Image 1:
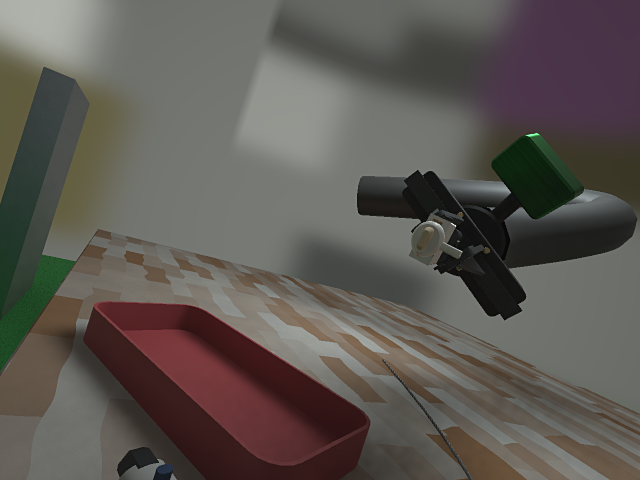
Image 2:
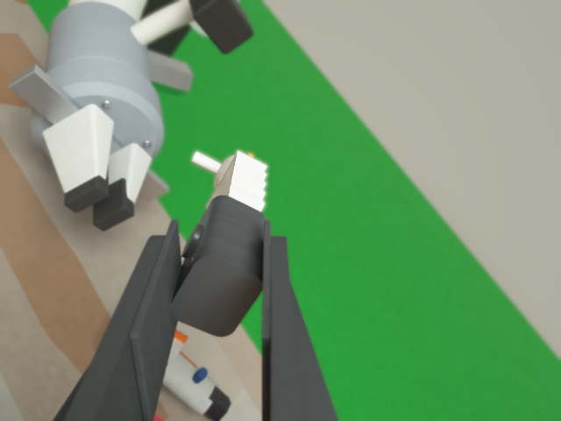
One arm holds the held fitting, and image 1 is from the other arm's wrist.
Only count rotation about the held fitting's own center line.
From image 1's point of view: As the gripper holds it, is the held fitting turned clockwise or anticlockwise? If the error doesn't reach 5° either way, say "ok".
anticlockwise
